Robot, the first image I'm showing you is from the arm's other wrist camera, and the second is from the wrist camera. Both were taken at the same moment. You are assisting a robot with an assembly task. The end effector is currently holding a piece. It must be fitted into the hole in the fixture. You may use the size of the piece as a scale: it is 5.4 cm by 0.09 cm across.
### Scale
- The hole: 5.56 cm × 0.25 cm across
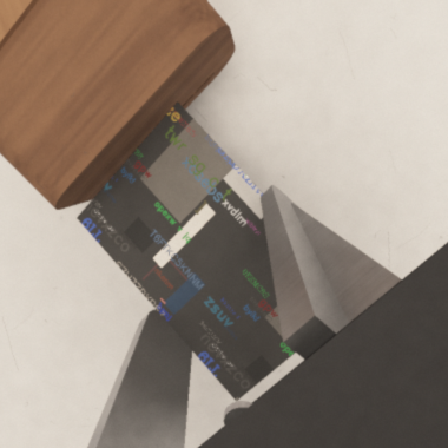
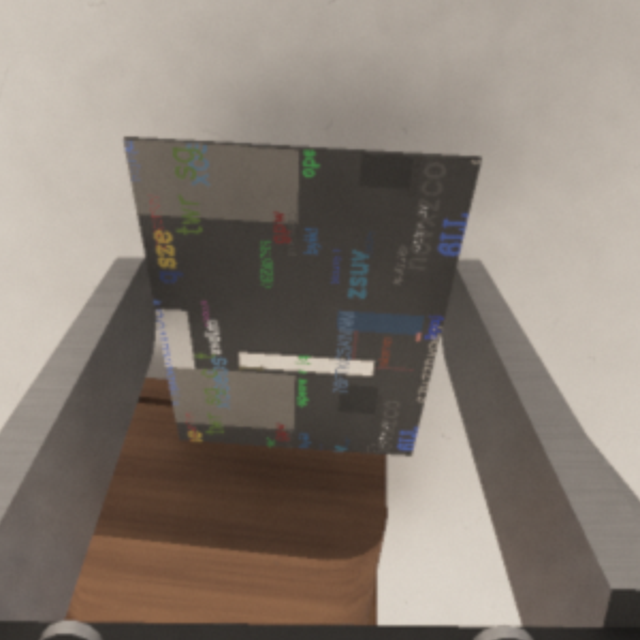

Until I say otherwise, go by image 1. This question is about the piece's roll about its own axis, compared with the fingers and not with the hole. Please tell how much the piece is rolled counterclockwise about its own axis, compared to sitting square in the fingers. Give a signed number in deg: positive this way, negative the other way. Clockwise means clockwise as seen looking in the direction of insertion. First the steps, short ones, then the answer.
Across its tip, its midline runs from [79, 215] to [174, 105]
Square in the fingers, that would run from [81, 215] to [173, 103]
So it's rolled about 4° clockwise
Answer: -4
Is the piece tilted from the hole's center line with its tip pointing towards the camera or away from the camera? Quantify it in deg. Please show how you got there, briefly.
If it were straight, the piece would be seen about 80° from end-on
It's seen about 66° from end-on
Its tail end leans 80 - 66 = 14° towards the camera, so its tip points away from the camera
Answer: away, 14°
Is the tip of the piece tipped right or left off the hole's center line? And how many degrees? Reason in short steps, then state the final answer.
Tip at [124, 162]
50 mm back along its center line: [221, 270]
If it were straight, that would be at [224, 267]
The difference has a component of 2.1 px left
At about 2.89 px/mm, that's 2.1 / 2.89 = 0.7 mm
Its tail end leans asin(0.7 / 50) = 1° that way, so its tip points right
Answer: right, 1°
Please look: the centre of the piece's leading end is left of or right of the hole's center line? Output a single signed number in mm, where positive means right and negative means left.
-15.8
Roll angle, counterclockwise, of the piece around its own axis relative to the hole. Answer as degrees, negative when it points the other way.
1
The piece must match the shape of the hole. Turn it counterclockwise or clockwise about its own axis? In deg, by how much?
clockwise, 1°
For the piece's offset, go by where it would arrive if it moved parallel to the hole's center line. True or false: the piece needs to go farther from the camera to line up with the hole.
True
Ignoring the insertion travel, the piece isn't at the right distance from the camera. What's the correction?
Move it farther from the camera.
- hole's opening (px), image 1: [158, 131]
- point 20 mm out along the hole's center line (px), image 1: [196, 173]
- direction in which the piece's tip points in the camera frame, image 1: [-0.66, -0.74, 0.09]
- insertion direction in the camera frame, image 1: [-0.68, -0.71, -0.15]
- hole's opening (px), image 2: [242, 410]
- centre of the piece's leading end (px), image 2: [295, 447]
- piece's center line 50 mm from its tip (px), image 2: [298, 305]
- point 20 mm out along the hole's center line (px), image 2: [244, 346]
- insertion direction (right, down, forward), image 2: [-0.07, 0.81, 0.59]
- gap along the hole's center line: 1.1 mm
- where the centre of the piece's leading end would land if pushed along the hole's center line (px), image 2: [295, 450]
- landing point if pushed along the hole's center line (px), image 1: [122, 160]
